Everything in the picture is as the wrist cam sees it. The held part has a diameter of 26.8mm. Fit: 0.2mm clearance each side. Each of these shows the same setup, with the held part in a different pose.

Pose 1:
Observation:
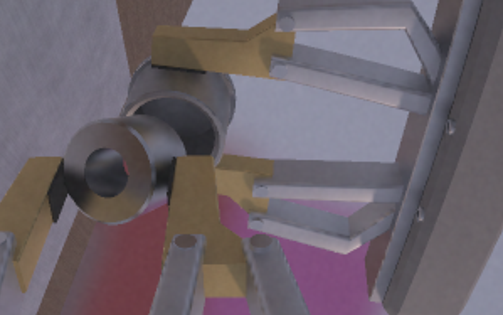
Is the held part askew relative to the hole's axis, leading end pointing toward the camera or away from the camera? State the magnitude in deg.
23 degrees away

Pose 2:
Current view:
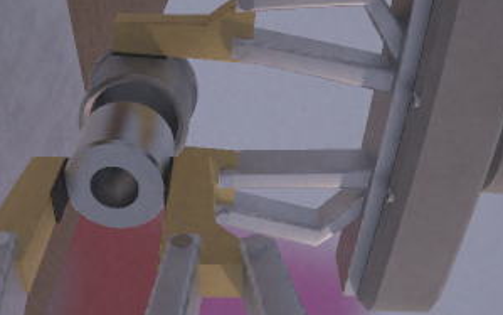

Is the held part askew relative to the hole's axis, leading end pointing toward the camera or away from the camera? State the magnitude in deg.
0 degrees
